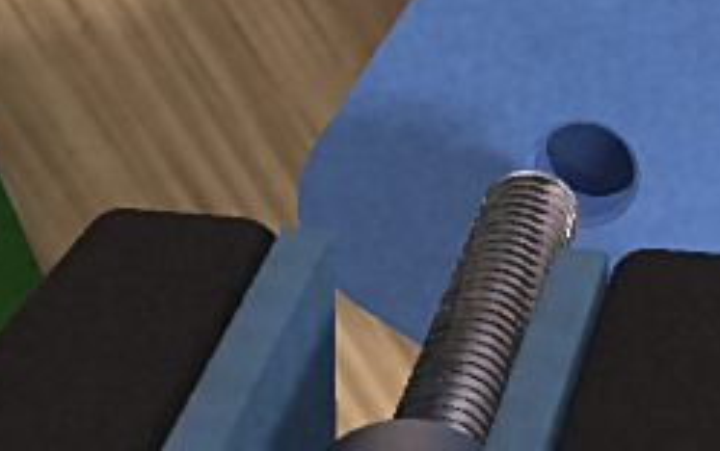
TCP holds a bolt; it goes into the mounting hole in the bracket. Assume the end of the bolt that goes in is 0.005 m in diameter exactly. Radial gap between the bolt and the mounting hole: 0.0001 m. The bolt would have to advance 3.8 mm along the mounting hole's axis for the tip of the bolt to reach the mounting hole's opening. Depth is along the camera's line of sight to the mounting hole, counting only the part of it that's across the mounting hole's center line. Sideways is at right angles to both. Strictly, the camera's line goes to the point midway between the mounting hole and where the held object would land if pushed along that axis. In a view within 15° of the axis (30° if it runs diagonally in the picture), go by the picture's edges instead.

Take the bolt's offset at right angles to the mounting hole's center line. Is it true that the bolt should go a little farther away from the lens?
No
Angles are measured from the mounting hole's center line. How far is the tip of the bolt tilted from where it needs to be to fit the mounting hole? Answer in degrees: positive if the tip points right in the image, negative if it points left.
-5°
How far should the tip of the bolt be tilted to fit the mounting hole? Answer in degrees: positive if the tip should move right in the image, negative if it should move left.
+5°
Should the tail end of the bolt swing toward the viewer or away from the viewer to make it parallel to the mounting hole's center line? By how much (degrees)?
toward, 6°
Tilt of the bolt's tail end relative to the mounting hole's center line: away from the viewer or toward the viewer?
away
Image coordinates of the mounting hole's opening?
[582, 173]
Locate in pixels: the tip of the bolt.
[532, 209]
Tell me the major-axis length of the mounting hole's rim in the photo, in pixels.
101 px
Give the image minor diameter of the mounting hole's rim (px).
93 px
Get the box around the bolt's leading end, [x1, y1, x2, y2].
[484, 167, 580, 250]
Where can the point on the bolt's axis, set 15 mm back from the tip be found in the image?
[462, 391]
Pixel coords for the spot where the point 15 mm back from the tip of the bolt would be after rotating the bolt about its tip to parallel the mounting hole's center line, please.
[449, 350]
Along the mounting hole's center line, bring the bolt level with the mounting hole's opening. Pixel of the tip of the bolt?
[551, 178]
